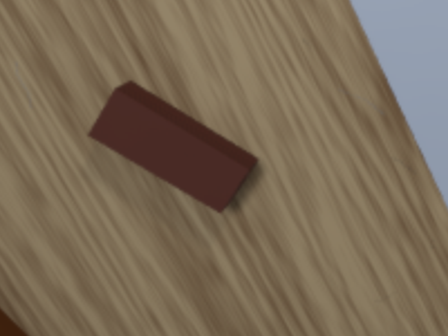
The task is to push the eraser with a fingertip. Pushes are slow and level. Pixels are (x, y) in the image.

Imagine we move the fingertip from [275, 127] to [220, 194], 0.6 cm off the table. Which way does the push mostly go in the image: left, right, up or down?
down

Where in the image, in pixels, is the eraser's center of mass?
[175, 147]

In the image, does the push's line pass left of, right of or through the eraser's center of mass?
Right of it

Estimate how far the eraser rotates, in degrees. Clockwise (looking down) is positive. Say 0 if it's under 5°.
40
